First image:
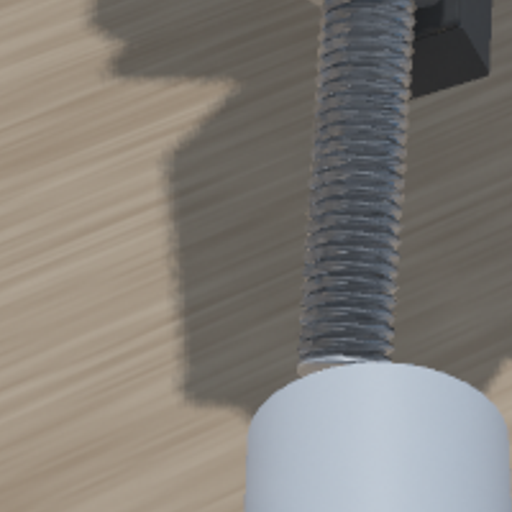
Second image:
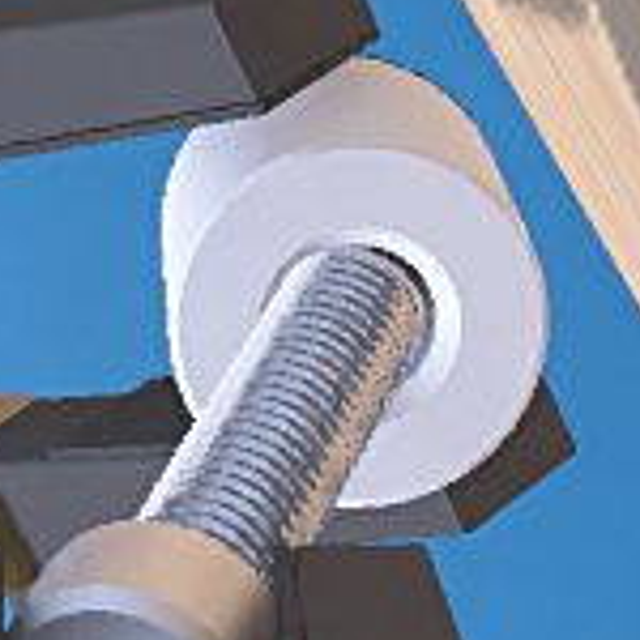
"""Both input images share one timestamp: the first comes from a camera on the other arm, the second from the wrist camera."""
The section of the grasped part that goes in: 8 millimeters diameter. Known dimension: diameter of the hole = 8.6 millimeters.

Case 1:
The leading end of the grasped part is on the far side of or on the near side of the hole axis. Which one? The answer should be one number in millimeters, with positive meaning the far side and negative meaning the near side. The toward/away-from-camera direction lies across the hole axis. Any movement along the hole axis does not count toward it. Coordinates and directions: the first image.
0

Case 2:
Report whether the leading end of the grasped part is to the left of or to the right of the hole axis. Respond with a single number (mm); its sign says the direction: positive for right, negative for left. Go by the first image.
-3

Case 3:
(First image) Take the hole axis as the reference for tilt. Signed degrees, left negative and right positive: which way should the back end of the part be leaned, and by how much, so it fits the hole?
-4°

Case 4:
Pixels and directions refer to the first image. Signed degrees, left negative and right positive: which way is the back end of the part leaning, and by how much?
+4°

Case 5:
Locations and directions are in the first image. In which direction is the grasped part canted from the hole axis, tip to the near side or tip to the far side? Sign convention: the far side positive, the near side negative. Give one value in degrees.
22
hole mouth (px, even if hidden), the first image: (377, 440)
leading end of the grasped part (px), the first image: (343, 376)
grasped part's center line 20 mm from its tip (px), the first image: (359, 141)
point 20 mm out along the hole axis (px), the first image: (376, 247)
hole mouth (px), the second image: (359, 327)
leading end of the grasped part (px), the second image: (354, 311)
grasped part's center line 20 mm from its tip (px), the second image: (247, 494)
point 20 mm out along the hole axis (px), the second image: (385, 428)
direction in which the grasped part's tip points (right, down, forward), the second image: [0.30, -0.49, 0.82]
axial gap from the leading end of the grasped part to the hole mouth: 7 mm
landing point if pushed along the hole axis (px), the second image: (346, 280)
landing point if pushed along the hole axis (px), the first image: (343, 444)
